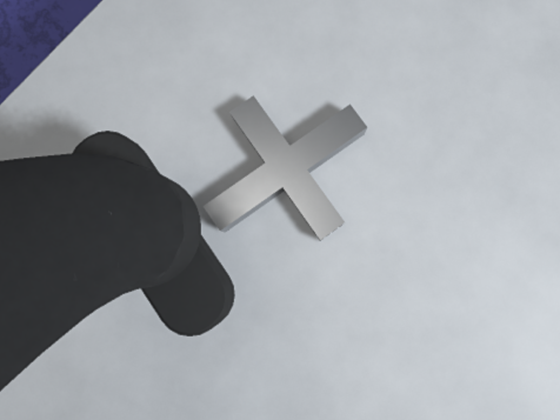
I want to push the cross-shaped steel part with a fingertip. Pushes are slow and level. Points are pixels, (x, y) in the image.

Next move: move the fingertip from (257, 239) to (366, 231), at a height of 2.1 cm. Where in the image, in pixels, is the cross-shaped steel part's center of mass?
(287, 168)

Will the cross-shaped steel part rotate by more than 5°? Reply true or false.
true
